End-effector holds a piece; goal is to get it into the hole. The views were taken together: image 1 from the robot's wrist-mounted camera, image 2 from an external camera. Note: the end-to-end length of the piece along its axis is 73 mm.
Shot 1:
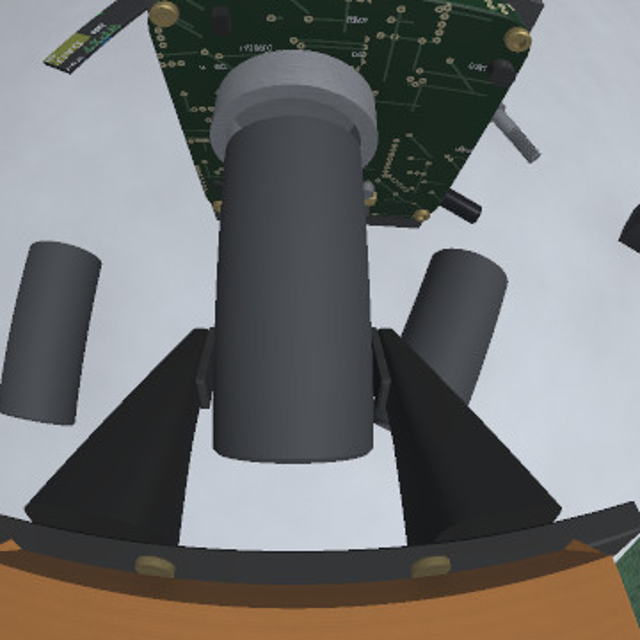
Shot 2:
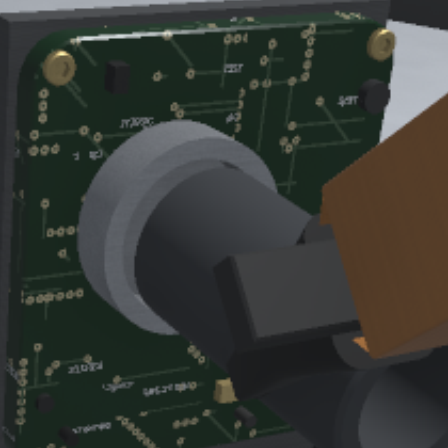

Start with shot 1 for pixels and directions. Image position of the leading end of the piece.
(292, 156)
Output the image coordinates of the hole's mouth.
(293, 143)
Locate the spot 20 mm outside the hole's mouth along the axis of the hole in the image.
(290, 208)
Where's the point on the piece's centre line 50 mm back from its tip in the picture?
(292, 350)
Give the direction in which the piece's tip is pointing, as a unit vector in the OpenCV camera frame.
[0.00, -0.98, 0.20]
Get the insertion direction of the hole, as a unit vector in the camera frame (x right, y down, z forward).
[0.04, -0.97, 0.26]
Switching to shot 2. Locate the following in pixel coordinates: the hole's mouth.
(193, 239)
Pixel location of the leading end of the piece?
(203, 246)
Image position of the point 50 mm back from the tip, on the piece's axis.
(341, 348)
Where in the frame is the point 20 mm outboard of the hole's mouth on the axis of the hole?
(241, 272)
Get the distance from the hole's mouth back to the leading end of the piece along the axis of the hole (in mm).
4 mm
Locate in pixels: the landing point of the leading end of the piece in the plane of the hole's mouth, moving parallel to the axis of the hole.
(193, 239)
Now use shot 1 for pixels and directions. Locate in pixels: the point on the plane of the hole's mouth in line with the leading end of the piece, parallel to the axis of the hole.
(293, 143)
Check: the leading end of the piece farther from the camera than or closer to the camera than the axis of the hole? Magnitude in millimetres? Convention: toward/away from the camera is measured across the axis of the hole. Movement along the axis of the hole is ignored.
0 mm
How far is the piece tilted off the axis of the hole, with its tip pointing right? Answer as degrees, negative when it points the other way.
-2
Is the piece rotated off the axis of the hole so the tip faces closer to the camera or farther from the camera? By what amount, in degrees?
Closer, 3 deg
